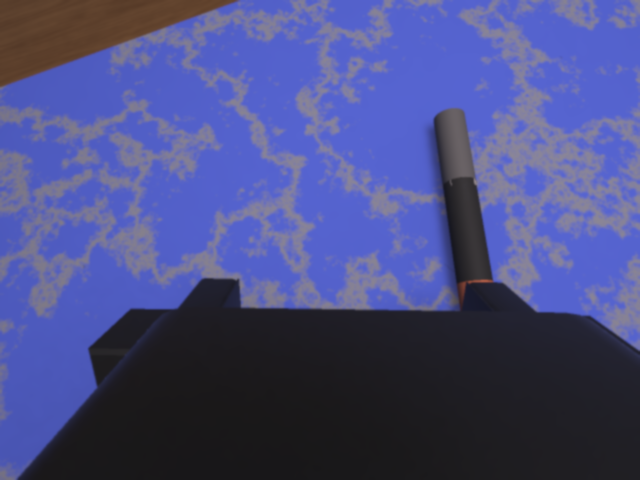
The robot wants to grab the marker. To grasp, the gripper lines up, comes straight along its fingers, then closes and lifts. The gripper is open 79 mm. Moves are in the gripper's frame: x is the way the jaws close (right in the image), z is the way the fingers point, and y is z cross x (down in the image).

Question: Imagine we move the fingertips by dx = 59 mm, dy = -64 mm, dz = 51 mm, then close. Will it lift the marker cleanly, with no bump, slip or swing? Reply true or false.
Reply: false

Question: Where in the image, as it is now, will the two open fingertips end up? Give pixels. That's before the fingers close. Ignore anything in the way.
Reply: [393, 118] and [574, 119]
